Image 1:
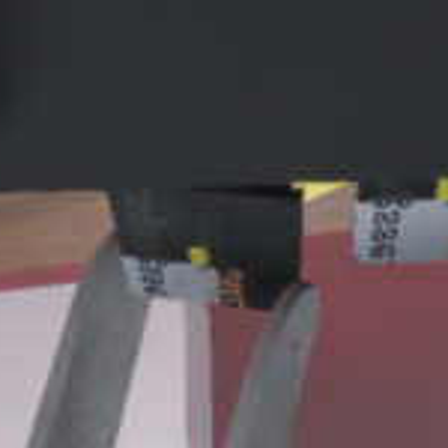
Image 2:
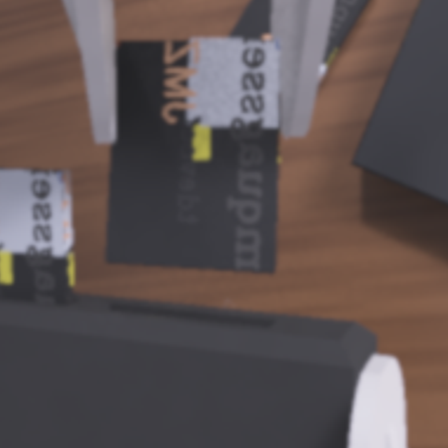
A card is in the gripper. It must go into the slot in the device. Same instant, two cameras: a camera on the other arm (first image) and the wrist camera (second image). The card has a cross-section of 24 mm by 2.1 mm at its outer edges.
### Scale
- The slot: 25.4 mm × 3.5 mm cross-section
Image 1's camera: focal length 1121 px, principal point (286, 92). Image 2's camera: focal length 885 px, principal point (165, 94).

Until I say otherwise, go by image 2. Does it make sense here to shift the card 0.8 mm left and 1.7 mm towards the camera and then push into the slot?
Not yet. Swing the card's back end 4 degrees left and 9 degrees towards the camera, pivoting on its leading end. Roll it 9 degrees clockwise, as seen from its back end. Then make that move, and push it straight in.
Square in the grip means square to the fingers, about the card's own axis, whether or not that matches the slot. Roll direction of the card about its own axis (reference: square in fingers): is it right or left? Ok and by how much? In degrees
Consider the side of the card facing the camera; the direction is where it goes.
16 degrees left
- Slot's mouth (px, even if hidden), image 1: (201, 161)
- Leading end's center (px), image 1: (203, 183)
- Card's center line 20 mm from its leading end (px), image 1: (211, 260)
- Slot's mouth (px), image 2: (184, 314)
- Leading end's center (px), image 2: (188, 268)
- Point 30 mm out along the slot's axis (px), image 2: (177, 95)
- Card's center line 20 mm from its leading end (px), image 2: (194, 124)
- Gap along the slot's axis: 6.0 mm
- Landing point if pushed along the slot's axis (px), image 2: (190, 310)
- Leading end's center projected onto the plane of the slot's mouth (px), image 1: (201, 149)
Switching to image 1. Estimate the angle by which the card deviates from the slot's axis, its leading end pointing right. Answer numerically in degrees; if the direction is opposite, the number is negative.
-1
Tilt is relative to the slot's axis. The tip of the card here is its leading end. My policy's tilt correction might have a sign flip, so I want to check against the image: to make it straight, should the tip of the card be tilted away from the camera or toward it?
The tip should be tilted away from the camera.
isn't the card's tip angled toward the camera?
yes
